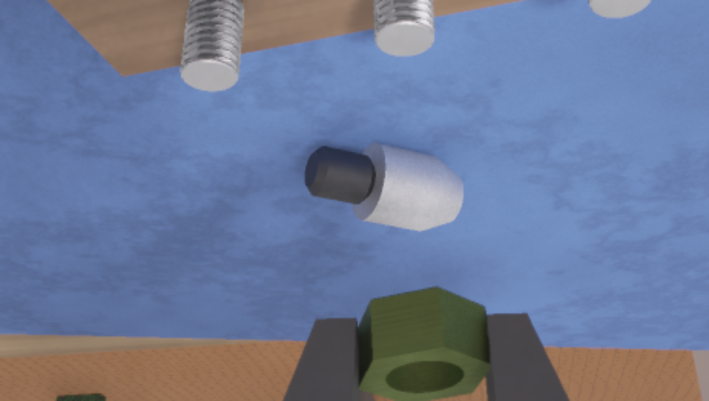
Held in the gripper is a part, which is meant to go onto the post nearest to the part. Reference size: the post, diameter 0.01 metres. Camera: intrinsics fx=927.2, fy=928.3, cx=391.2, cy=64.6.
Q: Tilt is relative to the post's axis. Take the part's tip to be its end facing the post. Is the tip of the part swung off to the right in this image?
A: No.

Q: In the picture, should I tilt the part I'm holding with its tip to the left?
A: No

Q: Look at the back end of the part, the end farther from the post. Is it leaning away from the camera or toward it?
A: Toward it

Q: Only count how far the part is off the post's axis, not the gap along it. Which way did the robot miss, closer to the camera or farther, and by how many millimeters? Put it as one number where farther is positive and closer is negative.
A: +3.1 mm

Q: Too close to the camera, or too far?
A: Too far.
